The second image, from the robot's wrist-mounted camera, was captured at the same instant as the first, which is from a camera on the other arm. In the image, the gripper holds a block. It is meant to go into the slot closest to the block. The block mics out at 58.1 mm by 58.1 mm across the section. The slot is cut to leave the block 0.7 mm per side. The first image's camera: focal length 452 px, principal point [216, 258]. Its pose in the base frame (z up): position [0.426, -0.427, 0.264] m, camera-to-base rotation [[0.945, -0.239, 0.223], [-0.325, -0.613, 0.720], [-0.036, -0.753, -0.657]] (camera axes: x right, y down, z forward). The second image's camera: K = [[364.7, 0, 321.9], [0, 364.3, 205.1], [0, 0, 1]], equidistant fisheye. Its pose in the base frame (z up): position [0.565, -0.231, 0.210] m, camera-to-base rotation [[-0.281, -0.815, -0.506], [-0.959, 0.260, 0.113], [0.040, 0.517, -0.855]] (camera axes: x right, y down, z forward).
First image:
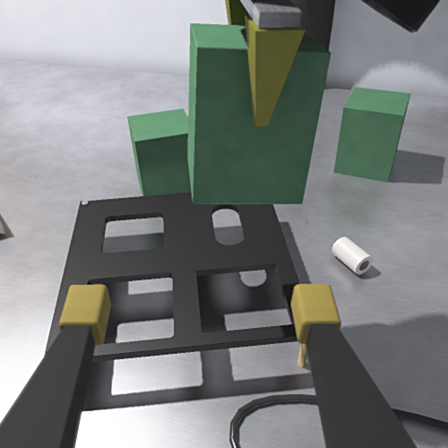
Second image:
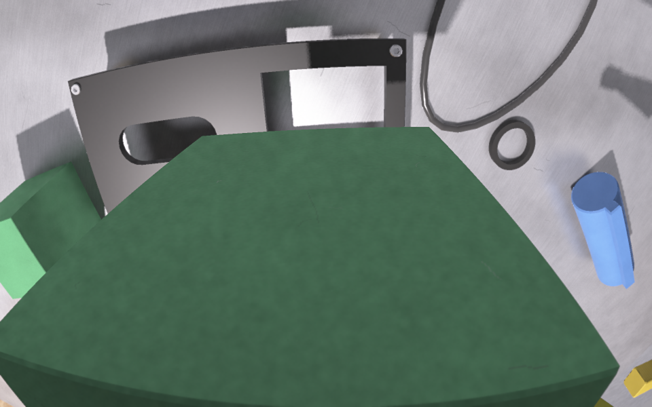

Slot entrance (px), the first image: [241, 295]
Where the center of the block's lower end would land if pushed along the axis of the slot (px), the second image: [313, 127]
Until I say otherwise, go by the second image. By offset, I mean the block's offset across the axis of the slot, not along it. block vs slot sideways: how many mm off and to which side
6 mm, left
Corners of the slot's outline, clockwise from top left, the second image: [260, 72], [386, 65], [384, 177], [273, 184]
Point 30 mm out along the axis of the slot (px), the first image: [241, 263]
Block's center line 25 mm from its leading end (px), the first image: [244, 137]
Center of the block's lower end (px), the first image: [240, 179]
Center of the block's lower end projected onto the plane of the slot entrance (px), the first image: [240, 288]
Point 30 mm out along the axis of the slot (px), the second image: [330, 150]
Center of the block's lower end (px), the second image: [319, 231]
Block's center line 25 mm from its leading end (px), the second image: [313, 287]
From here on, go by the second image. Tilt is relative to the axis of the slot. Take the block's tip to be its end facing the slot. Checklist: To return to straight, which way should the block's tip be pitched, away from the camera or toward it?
The tip should be pitched 6° toward the camera.
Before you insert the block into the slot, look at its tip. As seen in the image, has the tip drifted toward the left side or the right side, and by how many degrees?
The right side, 4 degrees
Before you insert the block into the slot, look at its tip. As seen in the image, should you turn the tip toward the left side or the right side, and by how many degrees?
The left side, 4 degrees
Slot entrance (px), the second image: [326, 127]
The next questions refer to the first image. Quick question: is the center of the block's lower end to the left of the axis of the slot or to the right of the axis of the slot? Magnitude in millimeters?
Left, 1 mm
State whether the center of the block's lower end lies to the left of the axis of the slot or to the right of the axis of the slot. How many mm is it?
Left, 1 mm
